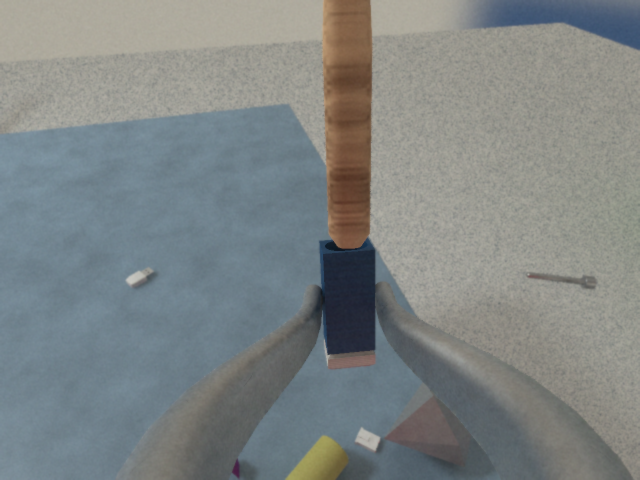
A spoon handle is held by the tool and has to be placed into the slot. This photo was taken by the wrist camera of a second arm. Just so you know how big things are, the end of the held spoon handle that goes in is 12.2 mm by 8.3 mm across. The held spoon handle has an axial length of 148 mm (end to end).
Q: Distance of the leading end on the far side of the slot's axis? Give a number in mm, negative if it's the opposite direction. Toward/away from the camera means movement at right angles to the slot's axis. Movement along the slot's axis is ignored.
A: -8.9

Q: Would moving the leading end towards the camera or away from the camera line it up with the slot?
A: away

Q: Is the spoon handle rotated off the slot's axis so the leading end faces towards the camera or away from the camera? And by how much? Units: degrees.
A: away, 5°

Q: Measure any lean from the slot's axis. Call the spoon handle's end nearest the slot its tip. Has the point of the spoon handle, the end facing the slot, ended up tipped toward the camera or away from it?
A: Away from it

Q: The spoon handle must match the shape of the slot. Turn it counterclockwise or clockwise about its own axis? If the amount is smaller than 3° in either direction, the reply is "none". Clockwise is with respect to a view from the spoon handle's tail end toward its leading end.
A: counterclockwise

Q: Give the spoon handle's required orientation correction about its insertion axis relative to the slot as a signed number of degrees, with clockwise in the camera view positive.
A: -5°

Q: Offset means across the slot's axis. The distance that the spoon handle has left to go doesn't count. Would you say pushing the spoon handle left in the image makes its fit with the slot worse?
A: No

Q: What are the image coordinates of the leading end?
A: [349, 244]

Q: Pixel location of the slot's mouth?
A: [346, 245]

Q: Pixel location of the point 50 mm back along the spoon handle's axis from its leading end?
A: [347, 61]

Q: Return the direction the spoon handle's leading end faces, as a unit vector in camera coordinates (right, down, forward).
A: [0.03, 0.90, 0.43]

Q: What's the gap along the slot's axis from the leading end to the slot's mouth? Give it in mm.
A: 3.3 mm

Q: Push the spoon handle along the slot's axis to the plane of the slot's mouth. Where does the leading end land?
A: [349, 255]
